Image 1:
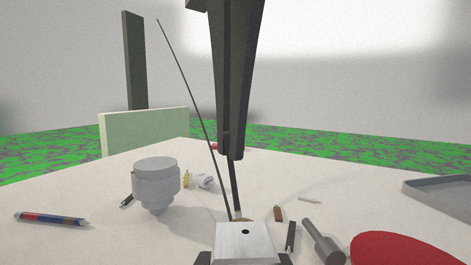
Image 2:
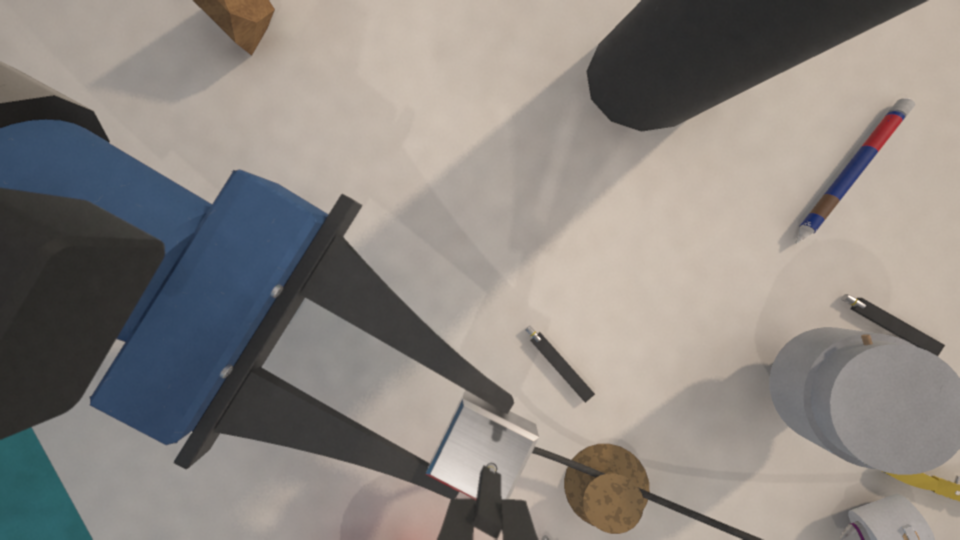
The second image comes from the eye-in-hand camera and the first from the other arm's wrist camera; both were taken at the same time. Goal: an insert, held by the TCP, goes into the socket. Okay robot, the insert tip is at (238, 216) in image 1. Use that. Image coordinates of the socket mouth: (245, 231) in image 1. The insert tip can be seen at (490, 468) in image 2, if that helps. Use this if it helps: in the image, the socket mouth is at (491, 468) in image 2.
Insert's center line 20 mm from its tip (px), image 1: (233, 183)
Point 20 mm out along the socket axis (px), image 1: (246, 198)
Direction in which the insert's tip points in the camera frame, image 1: [0.13, 0.97, 0.20]
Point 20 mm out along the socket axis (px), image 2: (490, 496)
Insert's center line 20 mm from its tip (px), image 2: (489, 487)
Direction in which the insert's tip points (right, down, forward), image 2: [0.03, 0.19, 0.98]
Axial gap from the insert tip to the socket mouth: 10.5 mm
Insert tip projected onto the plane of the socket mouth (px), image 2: (491, 456)
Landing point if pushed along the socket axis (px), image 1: (238, 234)
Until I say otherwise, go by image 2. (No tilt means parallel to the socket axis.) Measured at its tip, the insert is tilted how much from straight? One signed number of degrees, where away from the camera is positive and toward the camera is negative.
+10°
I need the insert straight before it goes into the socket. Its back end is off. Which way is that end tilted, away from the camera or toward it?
Toward the camera.
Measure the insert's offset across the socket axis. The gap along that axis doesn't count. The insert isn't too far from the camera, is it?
No, it isn't.
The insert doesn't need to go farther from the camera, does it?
Yes, it does.
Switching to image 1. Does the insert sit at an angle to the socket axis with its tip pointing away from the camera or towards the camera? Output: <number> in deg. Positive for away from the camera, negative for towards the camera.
5
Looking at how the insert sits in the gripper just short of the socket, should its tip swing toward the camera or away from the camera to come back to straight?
Its tip should swing 5° toward the camera.
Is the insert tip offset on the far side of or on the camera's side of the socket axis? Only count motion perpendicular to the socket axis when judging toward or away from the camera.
Camera's side
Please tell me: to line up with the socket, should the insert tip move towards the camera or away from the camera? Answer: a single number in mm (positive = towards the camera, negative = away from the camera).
-2.5
